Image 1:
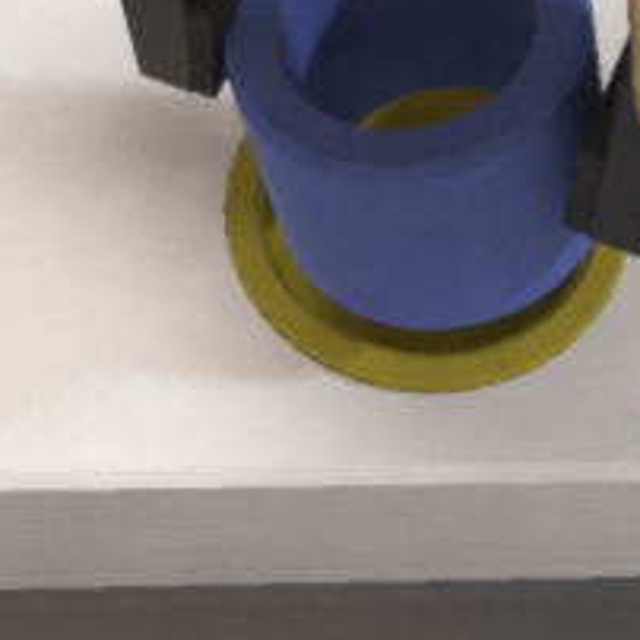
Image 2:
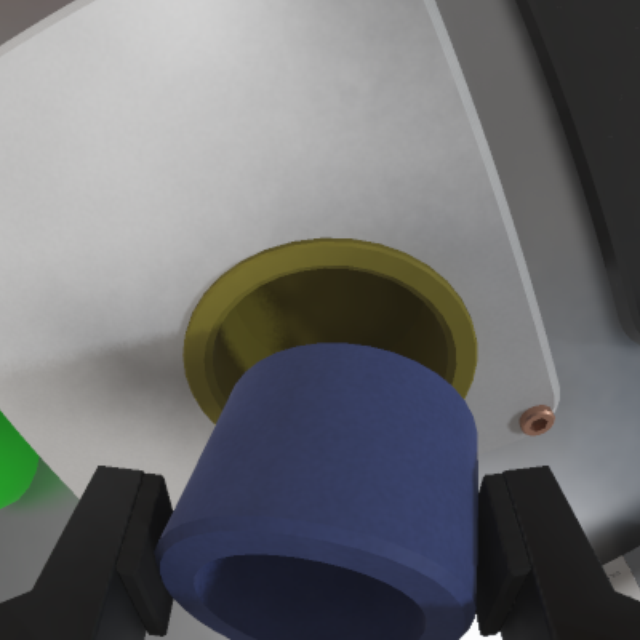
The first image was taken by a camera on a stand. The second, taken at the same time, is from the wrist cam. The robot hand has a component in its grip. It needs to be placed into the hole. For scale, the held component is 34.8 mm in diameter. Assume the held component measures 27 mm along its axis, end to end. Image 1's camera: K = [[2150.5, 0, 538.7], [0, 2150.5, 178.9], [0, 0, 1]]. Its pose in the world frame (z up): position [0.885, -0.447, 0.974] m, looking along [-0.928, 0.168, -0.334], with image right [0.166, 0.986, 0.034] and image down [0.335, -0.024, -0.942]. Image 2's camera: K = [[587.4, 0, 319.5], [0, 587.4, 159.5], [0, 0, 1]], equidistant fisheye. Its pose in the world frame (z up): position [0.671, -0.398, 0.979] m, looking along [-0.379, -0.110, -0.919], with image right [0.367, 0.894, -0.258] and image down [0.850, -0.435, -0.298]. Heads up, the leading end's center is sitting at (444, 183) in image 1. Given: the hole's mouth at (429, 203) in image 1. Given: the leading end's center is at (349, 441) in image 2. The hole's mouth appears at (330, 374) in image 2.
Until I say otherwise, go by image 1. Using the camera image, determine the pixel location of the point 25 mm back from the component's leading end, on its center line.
(409, 35)
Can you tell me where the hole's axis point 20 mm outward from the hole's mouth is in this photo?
(438, 103)
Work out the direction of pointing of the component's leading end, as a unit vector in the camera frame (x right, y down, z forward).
[0.10, 0.56, 0.83]
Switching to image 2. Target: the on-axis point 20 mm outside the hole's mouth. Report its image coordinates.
(332, 476)
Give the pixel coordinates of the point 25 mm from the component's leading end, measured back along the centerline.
(311, 597)
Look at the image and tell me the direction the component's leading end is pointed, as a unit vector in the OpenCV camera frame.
[0.20, -0.34, 0.92]
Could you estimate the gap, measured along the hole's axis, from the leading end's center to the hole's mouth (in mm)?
11 mm
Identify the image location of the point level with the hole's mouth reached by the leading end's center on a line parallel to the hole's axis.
(346, 390)
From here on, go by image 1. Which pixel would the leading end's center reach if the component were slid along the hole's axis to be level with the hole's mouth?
(439, 235)
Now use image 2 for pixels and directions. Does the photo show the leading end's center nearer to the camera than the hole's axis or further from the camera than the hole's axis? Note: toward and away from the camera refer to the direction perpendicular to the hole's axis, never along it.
further
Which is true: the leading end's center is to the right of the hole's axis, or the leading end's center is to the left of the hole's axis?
right
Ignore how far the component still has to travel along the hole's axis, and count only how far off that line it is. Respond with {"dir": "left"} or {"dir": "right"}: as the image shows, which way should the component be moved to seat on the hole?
{"dir": "left"}
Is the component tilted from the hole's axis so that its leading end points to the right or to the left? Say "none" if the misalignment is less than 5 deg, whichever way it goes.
right
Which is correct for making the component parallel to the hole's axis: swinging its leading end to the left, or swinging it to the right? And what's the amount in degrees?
left, 11 deg
